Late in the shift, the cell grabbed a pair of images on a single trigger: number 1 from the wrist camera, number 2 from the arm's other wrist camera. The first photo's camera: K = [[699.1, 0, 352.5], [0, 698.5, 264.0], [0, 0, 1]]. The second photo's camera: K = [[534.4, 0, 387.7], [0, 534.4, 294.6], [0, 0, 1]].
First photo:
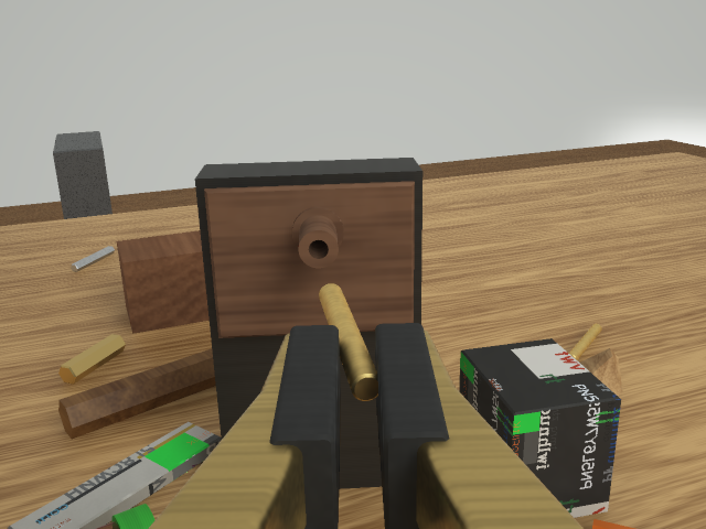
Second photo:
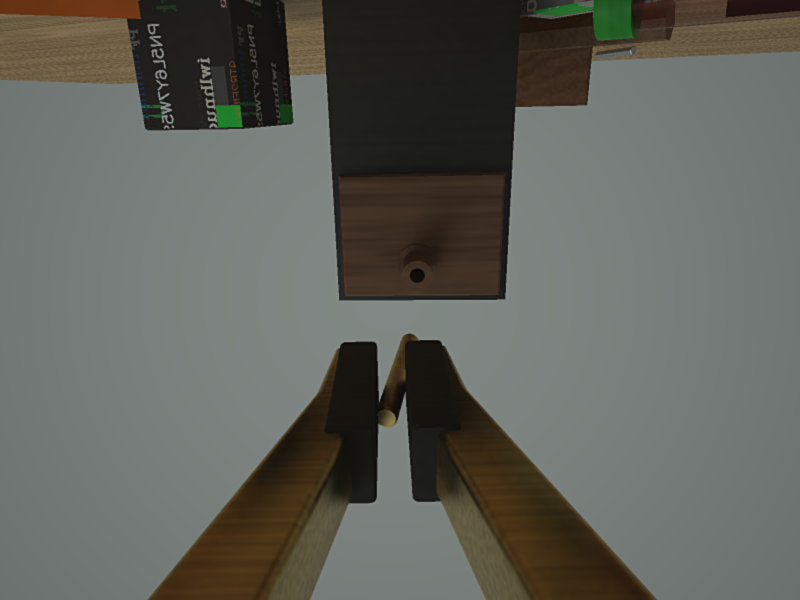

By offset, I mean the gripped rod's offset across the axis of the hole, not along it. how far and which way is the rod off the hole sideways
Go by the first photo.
2.1 mm right
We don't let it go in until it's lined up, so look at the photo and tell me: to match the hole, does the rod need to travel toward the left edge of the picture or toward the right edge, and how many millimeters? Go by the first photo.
Toward the left edge, 2.1 mm
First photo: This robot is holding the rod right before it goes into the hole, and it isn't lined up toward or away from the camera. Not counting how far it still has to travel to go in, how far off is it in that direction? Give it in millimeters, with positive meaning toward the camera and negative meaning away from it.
+4.7 mm
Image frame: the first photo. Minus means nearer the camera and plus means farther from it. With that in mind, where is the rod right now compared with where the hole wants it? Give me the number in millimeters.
-4.7 mm
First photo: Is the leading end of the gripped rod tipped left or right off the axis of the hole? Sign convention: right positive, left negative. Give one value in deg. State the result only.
-7
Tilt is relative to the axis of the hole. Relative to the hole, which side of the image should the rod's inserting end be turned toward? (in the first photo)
Right
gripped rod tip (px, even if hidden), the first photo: [330, 293]
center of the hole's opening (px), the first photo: [318, 249]
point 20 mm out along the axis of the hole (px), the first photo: [319, 276]
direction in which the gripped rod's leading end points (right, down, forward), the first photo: [-0.18, -0.34, 0.93]
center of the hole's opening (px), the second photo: [417, 275]
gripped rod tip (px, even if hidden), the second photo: [410, 341]
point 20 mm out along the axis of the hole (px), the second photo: [417, 295]
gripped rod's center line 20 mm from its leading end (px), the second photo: [399, 376]
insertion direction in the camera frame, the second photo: [0.05, -0.33, 0.94]
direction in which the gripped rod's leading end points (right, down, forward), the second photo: [0.17, -0.33, 0.93]
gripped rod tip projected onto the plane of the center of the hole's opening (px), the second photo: [411, 289]
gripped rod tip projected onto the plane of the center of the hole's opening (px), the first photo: [325, 231]
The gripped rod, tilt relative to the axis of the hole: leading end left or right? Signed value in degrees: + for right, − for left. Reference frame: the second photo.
7
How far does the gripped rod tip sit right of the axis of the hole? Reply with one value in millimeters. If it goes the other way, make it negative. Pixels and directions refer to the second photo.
-2.0
